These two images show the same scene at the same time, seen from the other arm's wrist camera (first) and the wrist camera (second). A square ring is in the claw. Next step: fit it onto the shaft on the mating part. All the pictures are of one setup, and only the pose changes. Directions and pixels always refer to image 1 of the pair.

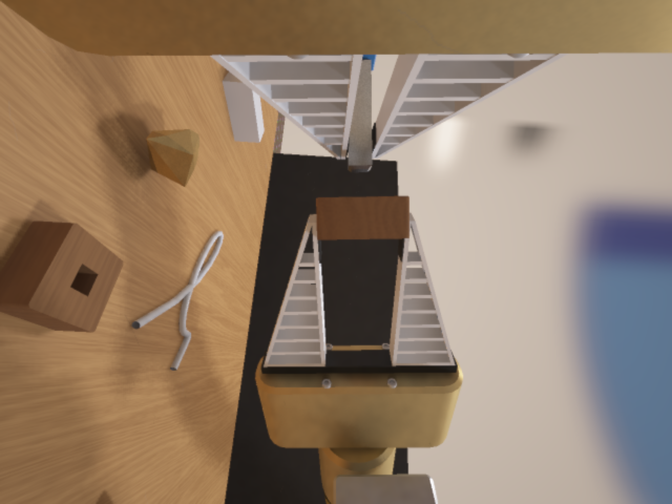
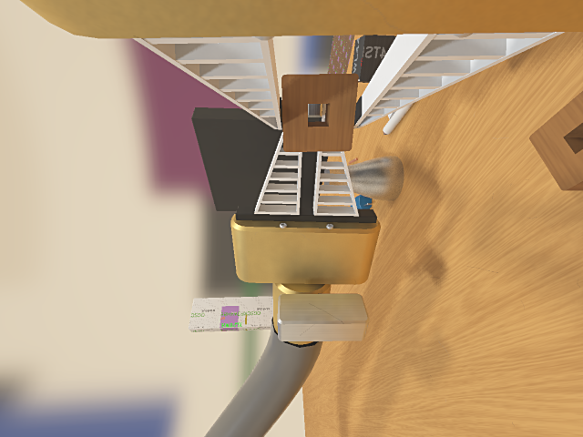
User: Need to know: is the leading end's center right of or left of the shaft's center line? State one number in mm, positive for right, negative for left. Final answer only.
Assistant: 0.0
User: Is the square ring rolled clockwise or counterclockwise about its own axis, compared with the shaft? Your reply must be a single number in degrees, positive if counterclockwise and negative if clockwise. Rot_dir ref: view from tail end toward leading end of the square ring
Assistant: 0
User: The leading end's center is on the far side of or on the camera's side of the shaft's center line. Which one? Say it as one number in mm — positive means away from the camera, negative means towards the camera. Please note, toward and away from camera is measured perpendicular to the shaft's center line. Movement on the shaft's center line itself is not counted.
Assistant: 0.0

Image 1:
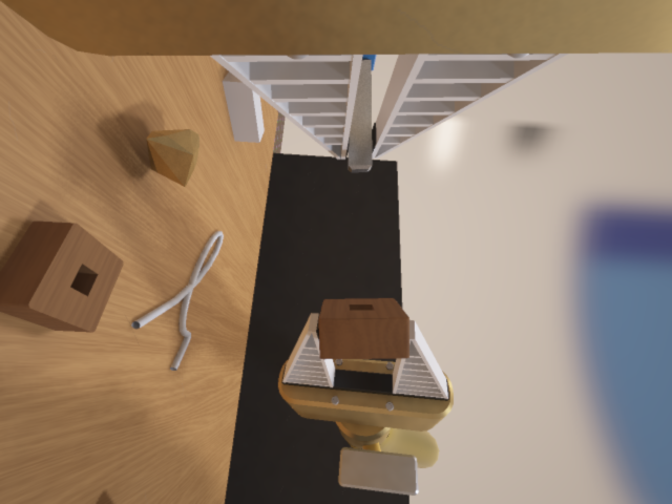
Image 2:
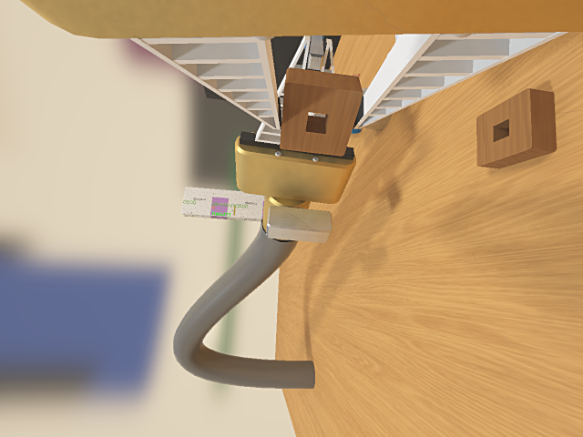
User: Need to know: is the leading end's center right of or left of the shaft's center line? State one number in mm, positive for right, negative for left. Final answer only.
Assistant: 0.0
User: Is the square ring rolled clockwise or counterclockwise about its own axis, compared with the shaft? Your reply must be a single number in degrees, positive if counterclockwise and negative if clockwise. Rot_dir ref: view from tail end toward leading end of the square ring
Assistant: 0
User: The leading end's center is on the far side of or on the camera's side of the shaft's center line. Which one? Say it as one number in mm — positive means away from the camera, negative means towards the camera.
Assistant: 0.0
